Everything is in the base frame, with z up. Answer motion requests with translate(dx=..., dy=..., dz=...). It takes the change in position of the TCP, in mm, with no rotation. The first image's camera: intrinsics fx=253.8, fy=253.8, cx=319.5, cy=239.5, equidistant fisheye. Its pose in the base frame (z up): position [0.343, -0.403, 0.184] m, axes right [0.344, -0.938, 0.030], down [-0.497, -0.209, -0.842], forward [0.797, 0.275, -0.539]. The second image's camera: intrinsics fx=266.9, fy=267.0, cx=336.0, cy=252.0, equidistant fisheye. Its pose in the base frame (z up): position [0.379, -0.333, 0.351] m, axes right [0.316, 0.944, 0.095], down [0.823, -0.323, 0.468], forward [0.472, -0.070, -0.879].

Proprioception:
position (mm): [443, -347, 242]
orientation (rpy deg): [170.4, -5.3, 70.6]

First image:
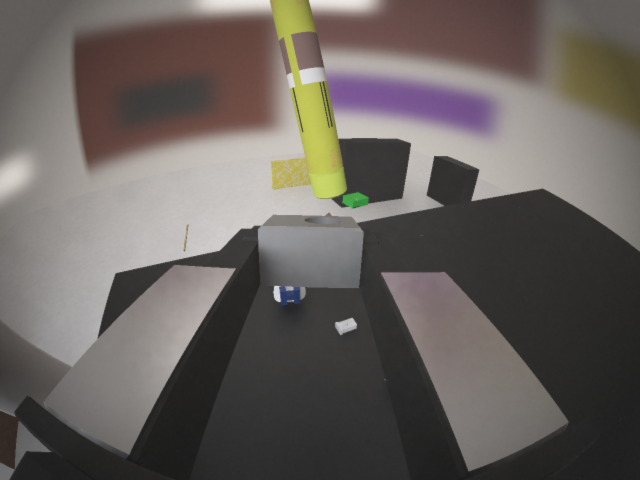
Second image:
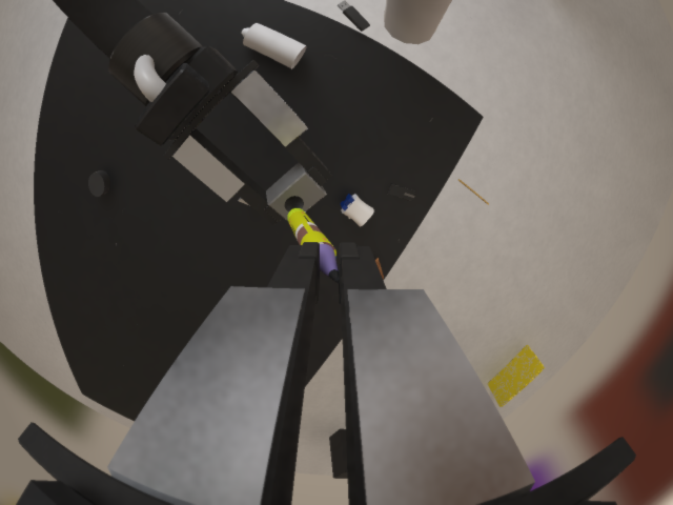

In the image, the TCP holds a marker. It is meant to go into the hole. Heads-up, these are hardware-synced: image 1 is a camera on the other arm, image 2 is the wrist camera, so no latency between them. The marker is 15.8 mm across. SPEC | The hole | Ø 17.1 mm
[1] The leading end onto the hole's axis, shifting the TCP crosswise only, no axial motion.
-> translate(dx=-5, dy=2, dz=1)

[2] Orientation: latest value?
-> [170.4, -5.3, 70.6]
